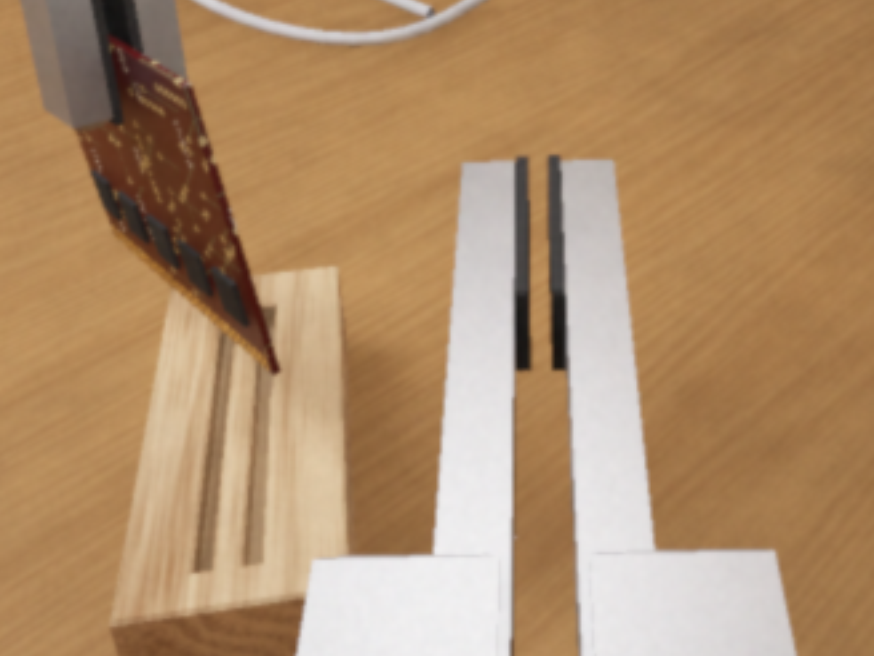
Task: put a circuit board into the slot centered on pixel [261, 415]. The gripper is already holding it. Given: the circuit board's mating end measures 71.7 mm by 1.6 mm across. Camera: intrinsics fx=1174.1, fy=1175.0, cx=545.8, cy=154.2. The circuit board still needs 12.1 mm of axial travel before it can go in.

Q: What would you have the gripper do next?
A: Tilt the circuit board's rear end 6.3° to the right, pivoting on its lower end. Turn it 31.6° clockwise, as seen from its rear end. Move the circuit board 9.2 mm to the right and 26.6 mm nearer to the camera. Then guide it straight in.
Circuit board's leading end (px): (190, 298)
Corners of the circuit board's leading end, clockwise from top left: (117, 240), (124, 237), (277, 369), (270, 373)
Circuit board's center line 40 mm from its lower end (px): (130, 128)
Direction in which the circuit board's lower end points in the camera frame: [0.12, 0.86, 0.50]
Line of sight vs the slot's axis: 50.3°
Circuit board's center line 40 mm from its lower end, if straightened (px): (155, 124)
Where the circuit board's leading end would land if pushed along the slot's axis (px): (199, 345)
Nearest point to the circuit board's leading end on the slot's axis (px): (252, 366)
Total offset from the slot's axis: 28.2 mm
